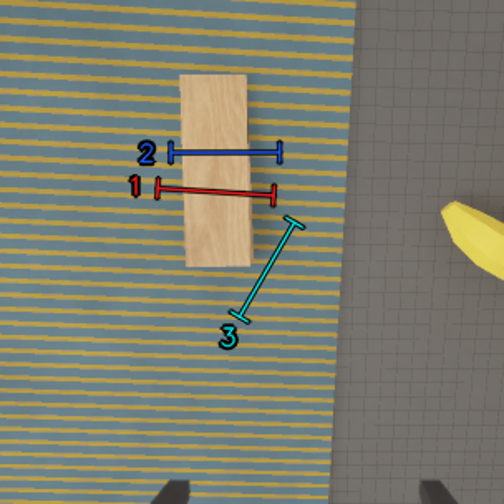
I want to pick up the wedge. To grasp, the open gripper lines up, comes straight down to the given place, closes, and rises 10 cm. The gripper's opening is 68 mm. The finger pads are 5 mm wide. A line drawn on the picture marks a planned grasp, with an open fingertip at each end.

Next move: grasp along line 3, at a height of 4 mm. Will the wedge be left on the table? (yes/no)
yes
